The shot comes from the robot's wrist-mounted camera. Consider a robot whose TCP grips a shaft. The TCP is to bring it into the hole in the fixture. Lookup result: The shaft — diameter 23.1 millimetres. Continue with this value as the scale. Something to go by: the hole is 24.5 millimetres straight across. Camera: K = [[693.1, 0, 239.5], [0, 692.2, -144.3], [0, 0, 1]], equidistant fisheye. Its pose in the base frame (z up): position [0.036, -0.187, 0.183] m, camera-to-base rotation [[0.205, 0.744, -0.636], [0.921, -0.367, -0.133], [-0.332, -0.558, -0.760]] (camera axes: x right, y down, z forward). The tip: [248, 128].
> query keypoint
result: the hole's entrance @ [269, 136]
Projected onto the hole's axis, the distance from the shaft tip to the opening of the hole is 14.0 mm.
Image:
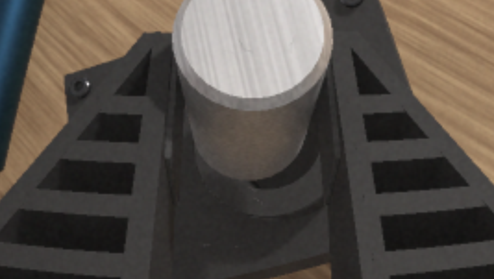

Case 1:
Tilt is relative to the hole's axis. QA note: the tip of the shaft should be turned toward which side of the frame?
Right
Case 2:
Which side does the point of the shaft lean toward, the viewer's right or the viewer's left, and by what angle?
The viewer's left, 19°
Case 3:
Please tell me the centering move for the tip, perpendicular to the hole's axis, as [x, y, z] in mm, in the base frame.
[-1.1, 0.5, 0.0]
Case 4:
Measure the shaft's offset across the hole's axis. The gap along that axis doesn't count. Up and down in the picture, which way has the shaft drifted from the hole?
Down
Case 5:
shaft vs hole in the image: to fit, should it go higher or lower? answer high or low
high
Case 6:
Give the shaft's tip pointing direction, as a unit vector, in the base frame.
[-0.03, -0.33, -0.94]
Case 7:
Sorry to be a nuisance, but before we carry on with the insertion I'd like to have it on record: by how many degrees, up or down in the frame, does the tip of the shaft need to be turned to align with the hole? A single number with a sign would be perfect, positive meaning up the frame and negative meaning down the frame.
+2°
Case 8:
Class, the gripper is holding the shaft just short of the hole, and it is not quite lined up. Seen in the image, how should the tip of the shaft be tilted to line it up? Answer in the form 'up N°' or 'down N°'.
up 2°
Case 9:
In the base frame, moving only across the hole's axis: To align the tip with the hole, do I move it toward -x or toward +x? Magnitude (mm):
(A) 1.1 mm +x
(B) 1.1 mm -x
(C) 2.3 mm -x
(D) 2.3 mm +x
B
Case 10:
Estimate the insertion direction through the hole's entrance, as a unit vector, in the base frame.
[0.00, 0.00, -1.00]
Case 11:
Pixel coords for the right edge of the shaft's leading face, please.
[297, 128]
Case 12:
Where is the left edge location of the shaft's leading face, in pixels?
[199, 127]
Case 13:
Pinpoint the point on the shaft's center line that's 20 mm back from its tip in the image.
[250, 97]
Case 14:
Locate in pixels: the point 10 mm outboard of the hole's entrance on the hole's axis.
[255, 126]
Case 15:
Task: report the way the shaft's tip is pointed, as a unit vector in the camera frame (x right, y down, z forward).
[0.00, 0.62, 0.78]
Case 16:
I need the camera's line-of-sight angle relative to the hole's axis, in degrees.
21
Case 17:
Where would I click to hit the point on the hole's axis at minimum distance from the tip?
[249, 122]
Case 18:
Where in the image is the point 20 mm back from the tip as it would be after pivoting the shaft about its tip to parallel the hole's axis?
[213, 103]
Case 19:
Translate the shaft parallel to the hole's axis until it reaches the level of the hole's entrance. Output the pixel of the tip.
[268, 141]
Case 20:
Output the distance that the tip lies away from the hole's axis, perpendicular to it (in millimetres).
1.2
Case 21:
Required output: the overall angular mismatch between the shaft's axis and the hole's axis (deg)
20
